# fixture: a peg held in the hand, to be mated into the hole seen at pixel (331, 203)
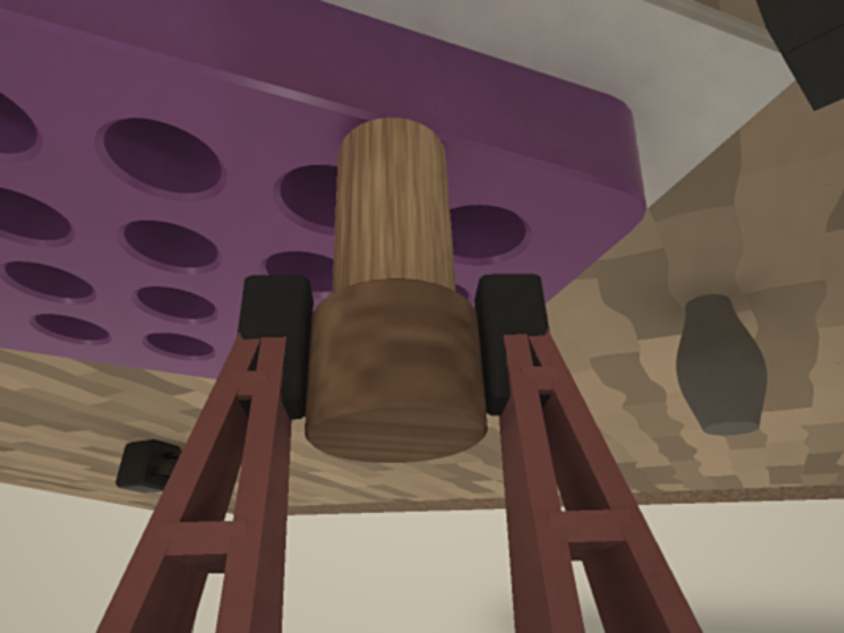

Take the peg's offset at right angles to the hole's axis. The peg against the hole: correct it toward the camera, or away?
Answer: away
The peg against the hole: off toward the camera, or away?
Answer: toward the camera
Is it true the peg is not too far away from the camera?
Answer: Yes
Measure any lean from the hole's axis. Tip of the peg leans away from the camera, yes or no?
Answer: Yes
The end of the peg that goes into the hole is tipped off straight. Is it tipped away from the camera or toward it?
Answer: away
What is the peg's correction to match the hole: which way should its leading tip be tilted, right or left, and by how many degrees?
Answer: Right, 4 degrees
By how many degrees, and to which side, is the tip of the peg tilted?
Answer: 4° to the left
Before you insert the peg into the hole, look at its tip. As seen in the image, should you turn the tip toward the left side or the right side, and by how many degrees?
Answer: The right side, 4 degrees
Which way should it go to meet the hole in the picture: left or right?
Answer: Left
